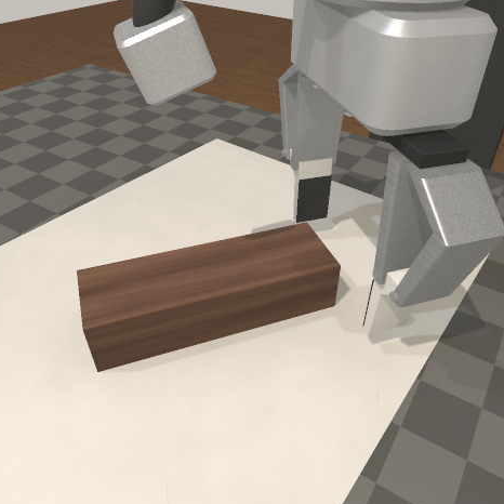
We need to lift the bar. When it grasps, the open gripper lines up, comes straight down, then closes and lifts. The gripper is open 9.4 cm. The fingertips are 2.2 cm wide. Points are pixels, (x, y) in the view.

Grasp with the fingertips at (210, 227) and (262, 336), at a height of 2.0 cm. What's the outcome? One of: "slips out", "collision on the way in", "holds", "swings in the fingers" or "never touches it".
holds
